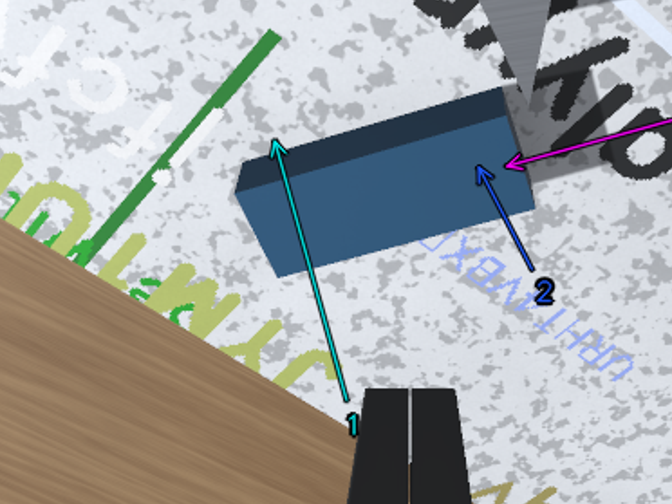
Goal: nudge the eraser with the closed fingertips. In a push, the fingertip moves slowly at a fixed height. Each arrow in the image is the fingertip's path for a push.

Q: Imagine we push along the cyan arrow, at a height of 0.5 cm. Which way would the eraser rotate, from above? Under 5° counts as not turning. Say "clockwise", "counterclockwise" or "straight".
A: clockwise
